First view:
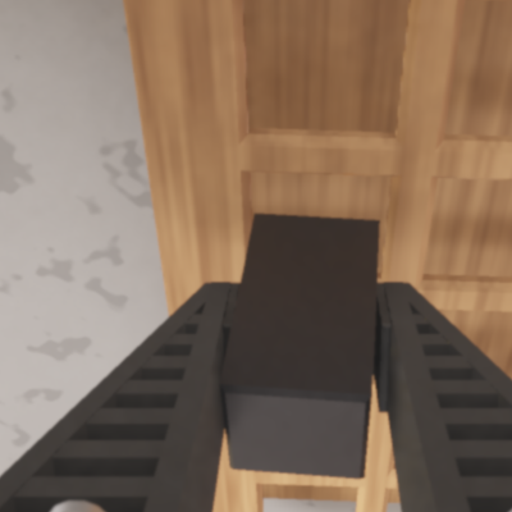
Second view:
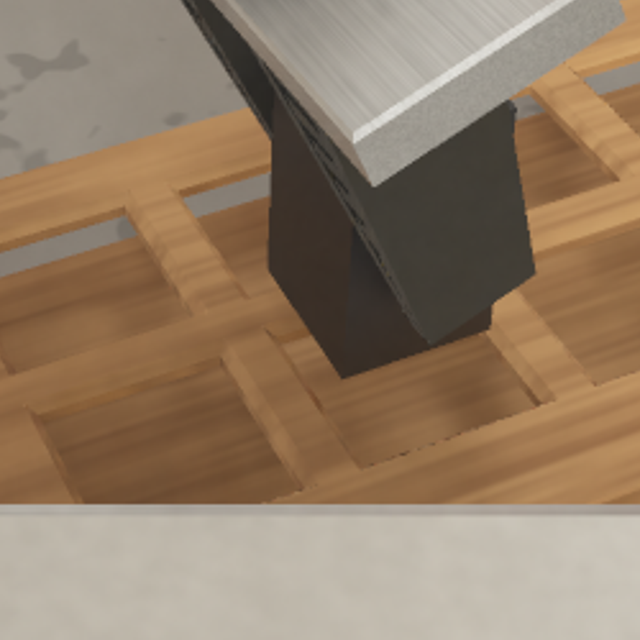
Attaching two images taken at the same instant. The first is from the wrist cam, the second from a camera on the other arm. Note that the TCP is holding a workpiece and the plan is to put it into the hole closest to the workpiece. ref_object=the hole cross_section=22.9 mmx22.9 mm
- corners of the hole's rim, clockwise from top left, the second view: [276, 329], [444, 273], [543, 395], [364, 458]
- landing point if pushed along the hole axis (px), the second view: [375, 373]
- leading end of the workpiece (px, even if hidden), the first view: [316, 258]
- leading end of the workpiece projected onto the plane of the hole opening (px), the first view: [318, 214]
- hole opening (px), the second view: [406, 361]
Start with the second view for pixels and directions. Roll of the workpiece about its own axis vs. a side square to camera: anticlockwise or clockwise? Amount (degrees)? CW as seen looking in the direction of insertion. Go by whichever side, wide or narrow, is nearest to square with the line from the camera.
31.6° anticlockwise
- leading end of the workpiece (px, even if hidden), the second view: [376, 303]
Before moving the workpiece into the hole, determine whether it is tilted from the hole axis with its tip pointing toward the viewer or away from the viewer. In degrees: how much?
2.5° away
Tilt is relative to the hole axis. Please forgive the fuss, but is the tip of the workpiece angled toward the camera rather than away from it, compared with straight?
No
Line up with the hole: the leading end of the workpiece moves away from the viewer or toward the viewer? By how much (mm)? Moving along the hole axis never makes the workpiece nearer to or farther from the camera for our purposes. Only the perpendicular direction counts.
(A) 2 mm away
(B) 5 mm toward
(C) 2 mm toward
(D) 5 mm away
A
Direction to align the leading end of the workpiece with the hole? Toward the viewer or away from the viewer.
away
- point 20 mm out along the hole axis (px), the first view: [315, 319]
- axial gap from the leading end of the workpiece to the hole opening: 11 mm
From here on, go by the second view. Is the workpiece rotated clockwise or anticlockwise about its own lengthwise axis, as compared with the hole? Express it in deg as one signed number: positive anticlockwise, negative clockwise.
0.9
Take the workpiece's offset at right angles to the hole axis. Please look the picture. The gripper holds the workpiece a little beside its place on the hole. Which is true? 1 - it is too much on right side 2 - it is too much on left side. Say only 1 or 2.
2
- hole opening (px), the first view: [318, 233]
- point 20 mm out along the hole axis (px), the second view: [410, 229]
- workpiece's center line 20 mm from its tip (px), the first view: [305, 356]
